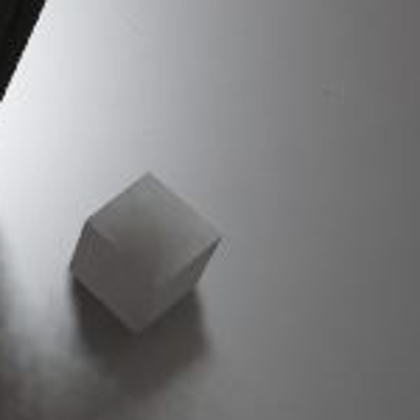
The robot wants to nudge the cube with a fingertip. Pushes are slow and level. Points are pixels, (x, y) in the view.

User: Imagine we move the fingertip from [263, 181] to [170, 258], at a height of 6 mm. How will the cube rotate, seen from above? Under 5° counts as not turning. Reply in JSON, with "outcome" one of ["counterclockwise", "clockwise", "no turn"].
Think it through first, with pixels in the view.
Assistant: In the view, it goes mostly left.
The center of mass is at [142, 252]. Projected to the push's height, it's at [138, 261].
The push's line passes below the center of mass.
Pushing left, below the center of mass, turns it clockwise.
Answer: {"outcome": "clockwise"}
